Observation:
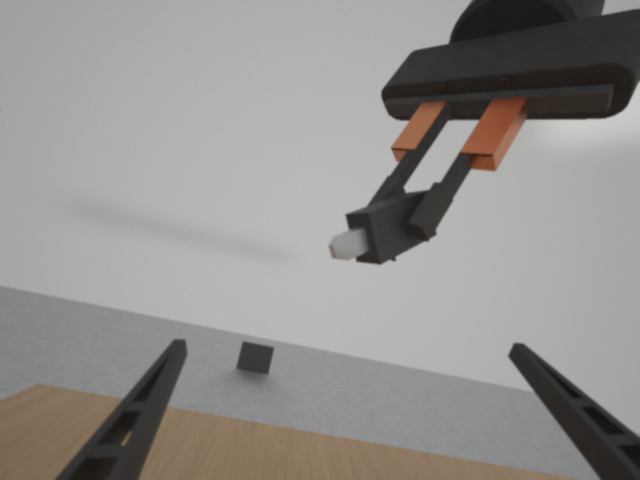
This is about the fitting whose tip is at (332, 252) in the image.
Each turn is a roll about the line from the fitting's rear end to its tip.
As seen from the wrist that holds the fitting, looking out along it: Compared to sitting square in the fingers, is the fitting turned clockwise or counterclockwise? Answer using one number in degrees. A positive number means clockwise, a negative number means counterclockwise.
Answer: 16.2
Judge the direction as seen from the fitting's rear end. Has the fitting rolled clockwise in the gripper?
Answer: yes
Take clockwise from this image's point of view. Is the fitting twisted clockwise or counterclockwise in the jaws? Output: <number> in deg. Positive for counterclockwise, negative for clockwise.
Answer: 16.2
